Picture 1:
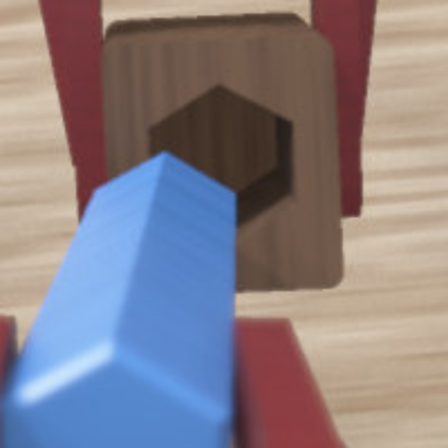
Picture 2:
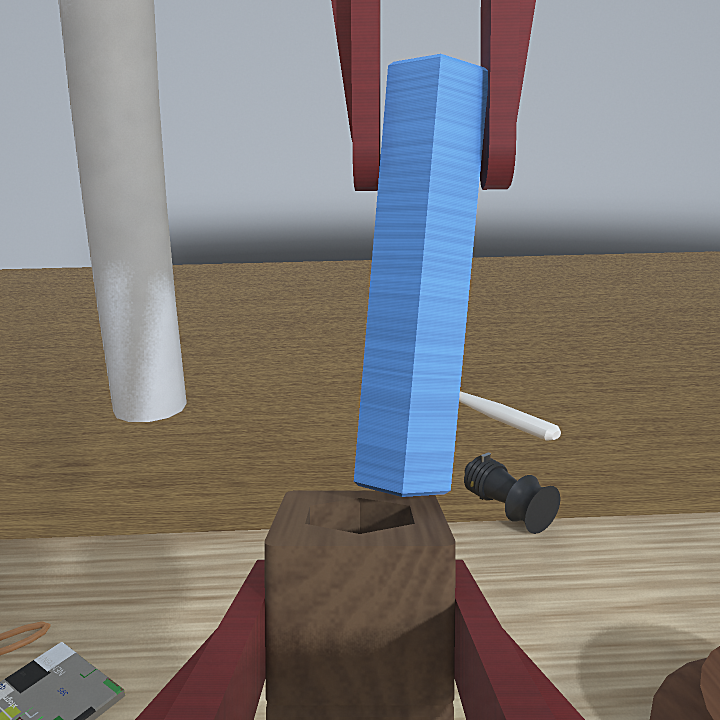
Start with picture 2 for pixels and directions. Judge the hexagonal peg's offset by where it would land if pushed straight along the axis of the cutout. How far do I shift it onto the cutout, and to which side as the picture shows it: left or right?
6.8 mm to the left
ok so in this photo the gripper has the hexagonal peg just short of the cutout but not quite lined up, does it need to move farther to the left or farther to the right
farther to the left
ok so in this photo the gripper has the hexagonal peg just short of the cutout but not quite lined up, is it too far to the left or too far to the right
too far to the right
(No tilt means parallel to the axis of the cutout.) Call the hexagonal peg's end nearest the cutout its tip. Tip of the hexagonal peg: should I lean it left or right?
Right.
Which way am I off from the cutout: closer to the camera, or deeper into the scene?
Deeper into the scene.
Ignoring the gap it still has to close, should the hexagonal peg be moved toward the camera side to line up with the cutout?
Yes
